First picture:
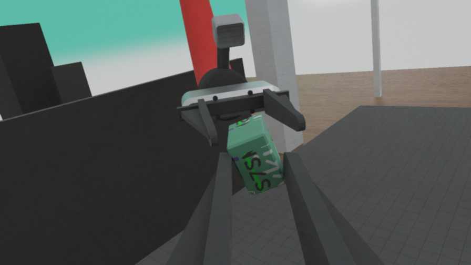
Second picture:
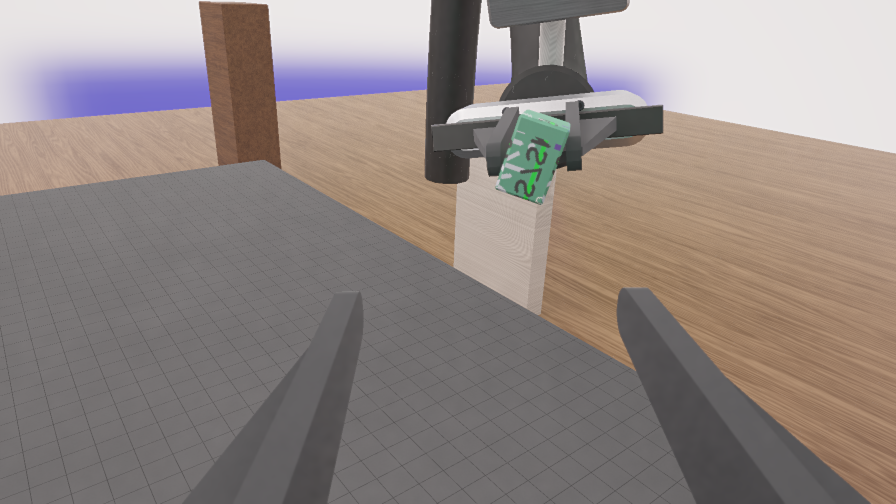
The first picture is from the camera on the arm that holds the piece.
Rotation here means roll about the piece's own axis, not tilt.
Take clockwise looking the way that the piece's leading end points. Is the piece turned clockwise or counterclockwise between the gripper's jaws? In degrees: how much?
Counterclockwise, 23°

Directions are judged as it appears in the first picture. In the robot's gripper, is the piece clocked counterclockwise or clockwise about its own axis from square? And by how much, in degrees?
Counterclockwise, 23°

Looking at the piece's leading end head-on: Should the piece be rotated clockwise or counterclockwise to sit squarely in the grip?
Counterclockwise
